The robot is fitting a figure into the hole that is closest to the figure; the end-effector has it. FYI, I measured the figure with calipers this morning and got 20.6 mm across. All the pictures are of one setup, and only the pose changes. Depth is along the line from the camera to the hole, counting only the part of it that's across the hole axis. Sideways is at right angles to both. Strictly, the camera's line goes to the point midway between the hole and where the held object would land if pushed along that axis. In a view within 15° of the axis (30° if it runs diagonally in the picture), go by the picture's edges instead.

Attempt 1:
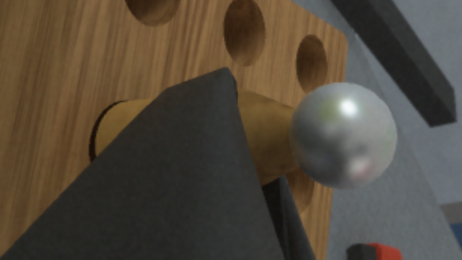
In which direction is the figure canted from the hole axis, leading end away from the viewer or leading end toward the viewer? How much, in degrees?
away, 5 degrees
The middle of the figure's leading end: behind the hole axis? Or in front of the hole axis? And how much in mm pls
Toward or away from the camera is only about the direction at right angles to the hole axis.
0 mm
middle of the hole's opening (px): (124, 145)
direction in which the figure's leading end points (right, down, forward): [-0.74, 0.13, 0.66]
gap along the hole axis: 2 mm

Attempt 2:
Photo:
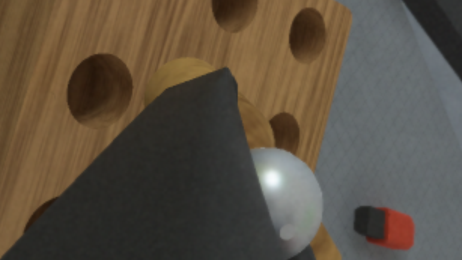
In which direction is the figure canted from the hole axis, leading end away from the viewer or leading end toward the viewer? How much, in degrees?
away, 23 degrees
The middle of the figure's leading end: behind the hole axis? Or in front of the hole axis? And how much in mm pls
behind, 3 mm
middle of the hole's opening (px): (101, 91)
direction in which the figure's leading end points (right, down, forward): [-0.30, -0.24, 0.92]
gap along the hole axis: 31 mm

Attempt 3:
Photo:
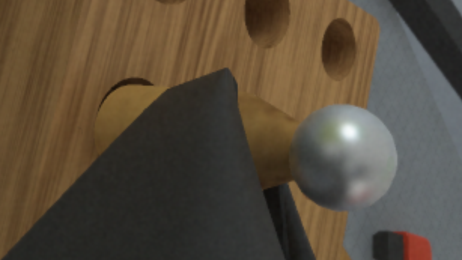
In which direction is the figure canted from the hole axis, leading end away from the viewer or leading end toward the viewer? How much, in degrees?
0 degrees
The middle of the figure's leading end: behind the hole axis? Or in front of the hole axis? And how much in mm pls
in front, 1 mm
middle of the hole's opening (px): (132, 122)
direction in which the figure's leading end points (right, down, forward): [-0.75, 0.00, 0.66]
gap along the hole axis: 1 mm

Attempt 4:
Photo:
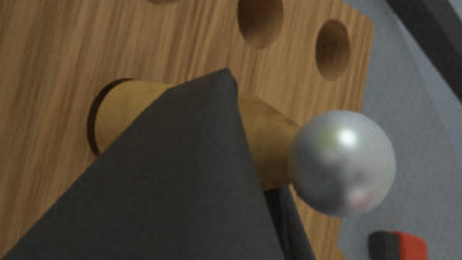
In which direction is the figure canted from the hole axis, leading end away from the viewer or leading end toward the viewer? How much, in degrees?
0 degrees
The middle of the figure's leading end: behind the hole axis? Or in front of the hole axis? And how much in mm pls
0 mm
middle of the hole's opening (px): (124, 123)
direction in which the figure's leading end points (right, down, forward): [-0.74, -0.04, 0.67]
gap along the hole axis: 2 mm

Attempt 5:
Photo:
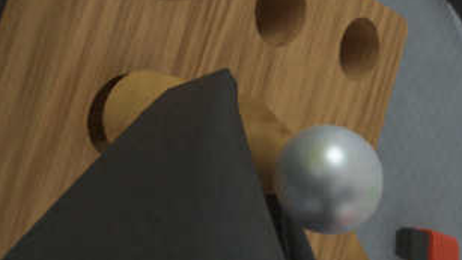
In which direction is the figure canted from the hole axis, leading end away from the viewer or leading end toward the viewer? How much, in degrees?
0 degrees
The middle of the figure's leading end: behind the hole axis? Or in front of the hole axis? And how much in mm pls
behind, 1 mm
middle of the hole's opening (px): (127, 117)
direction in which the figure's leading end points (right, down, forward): [-0.66, -0.12, 0.74]
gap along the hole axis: 3 mm

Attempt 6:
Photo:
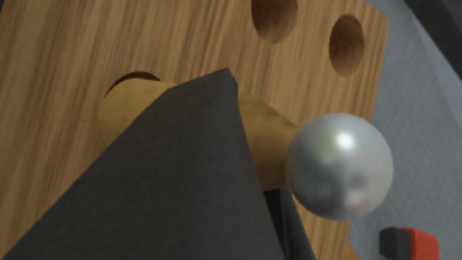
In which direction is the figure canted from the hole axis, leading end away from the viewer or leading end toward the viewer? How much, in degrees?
0 degrees
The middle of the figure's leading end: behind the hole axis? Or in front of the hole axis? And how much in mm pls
in front, 1 mm
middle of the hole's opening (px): (137, 116)
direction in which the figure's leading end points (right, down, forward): [-0.72, -0.06, 0.69]
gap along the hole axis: 0 mm

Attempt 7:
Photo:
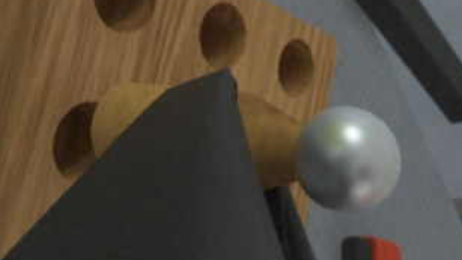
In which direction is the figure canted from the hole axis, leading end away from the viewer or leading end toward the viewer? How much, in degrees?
toward, 3 degrees
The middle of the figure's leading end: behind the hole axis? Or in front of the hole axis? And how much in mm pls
in front, 5 mm
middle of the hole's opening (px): (89, 142)
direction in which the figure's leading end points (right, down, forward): [-0.77, -0.02, 0.63]
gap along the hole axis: 19 mm

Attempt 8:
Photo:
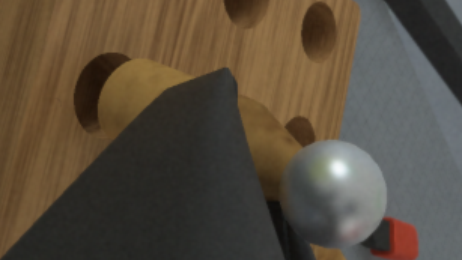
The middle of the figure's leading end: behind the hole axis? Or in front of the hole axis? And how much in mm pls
0 mm
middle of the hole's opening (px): (111, 95)
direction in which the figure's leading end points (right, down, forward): [-0.70, -0.23, 0.68]
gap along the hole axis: 9 mm
